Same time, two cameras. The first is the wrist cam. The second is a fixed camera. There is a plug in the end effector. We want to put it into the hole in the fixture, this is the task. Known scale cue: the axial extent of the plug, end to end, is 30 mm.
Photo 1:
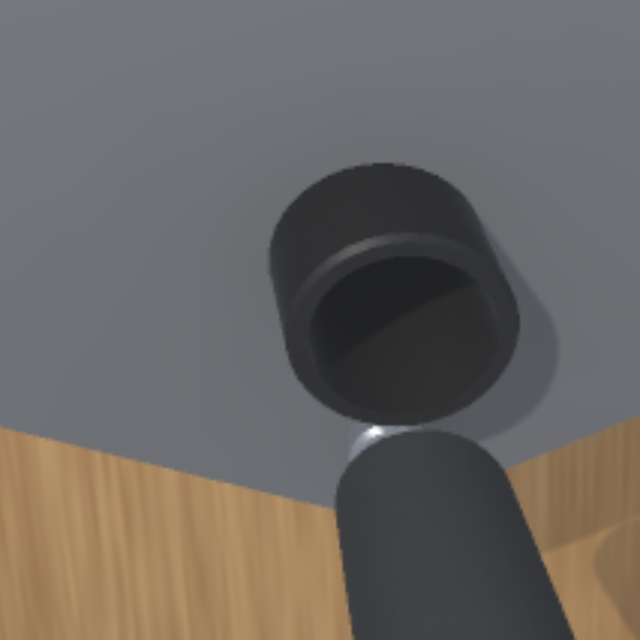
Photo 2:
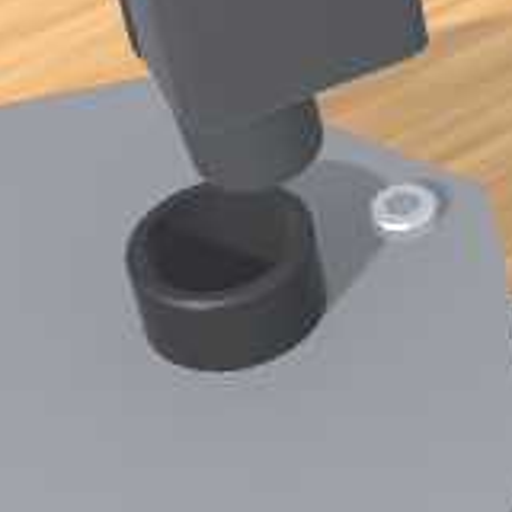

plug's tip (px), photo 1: (424, 505)
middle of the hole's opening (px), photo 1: (403, 336)
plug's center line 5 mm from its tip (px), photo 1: (443, 576)
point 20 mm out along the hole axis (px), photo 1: (500, 625)
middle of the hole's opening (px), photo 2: (219, 238)
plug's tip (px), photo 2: (258, 144)
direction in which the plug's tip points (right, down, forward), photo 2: [0.08, 0.72, 0.69]
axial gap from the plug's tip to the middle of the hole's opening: 8.5 mm
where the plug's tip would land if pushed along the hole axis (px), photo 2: (275, 219)
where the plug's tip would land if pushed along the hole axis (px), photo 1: (390, 396)
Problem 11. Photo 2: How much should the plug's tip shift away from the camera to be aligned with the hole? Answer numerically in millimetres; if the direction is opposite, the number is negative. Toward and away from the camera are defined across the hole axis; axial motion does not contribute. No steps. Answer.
-0.6
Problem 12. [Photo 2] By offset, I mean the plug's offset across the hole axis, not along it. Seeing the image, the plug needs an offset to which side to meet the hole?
The left
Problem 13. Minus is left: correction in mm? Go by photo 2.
-4.9 mm
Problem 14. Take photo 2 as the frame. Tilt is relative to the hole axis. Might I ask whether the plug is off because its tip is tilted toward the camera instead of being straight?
No
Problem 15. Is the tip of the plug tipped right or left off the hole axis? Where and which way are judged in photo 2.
right
